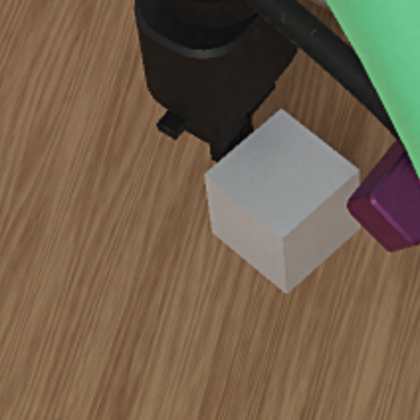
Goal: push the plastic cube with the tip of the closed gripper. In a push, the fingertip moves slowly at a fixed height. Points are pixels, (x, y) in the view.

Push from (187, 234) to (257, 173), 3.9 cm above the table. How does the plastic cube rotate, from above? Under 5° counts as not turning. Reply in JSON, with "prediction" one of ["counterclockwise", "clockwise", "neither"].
{"prediction": "clockwise"}
